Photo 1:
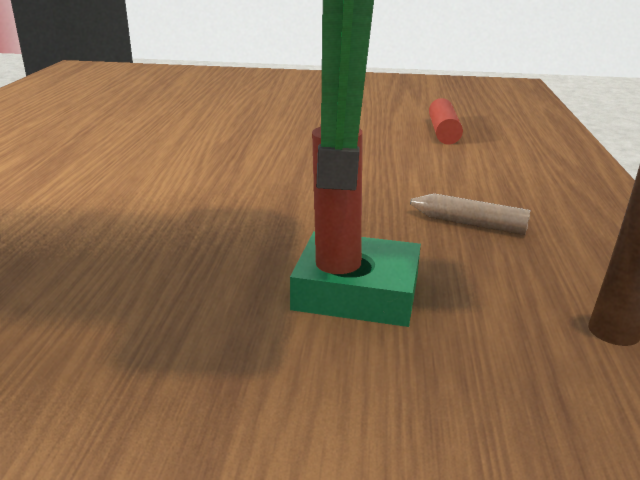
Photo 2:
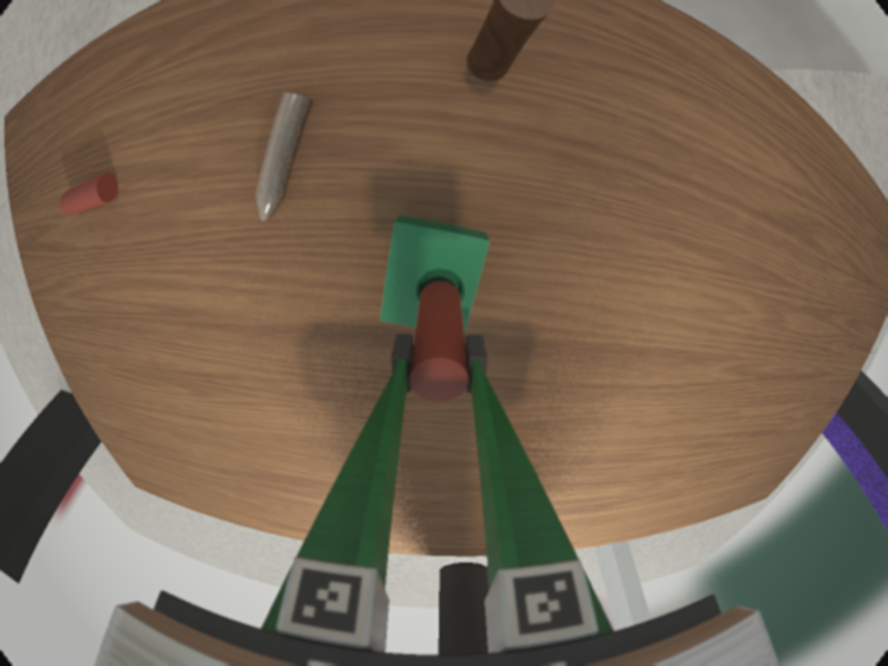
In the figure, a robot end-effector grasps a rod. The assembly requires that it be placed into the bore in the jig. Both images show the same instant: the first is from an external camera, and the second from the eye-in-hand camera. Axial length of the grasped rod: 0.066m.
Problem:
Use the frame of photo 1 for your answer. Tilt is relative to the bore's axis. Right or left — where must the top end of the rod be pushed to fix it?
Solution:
It must be pushed to the right.
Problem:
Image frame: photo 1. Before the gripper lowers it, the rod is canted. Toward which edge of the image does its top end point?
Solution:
Left
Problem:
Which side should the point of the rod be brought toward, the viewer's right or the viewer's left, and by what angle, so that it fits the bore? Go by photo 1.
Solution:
The viewer's left, 2°
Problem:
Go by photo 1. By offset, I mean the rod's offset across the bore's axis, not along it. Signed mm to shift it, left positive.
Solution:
-4.9 mm
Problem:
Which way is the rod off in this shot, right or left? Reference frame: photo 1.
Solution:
It's off to the left.
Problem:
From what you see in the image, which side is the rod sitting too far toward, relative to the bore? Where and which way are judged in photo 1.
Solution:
The left
